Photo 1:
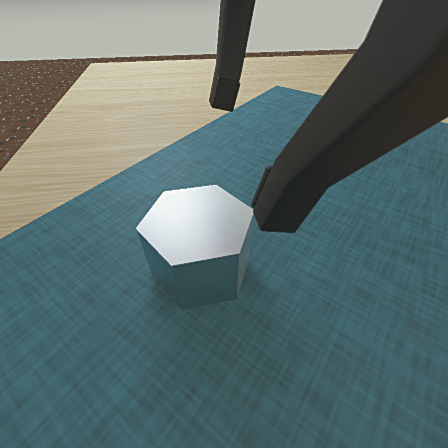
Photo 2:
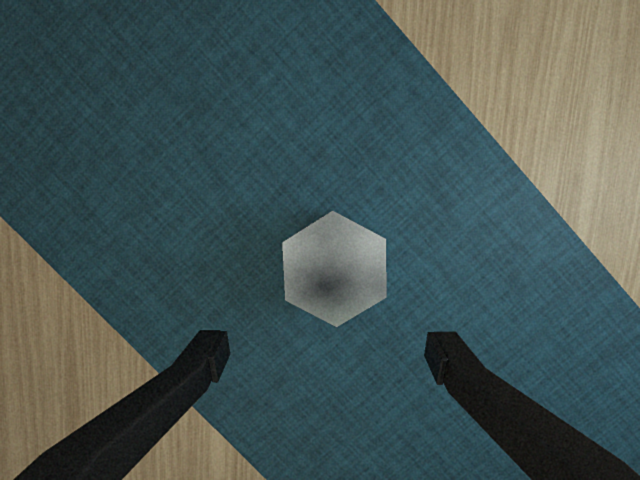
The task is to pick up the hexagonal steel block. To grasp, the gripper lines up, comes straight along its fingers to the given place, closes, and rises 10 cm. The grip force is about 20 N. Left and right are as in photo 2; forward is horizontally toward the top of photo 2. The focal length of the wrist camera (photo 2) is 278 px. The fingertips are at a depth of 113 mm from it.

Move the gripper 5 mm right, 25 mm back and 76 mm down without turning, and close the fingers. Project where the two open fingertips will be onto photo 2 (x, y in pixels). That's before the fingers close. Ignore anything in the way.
(275, 326) and (392, 327)

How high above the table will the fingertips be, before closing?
12 mm

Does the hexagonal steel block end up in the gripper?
No
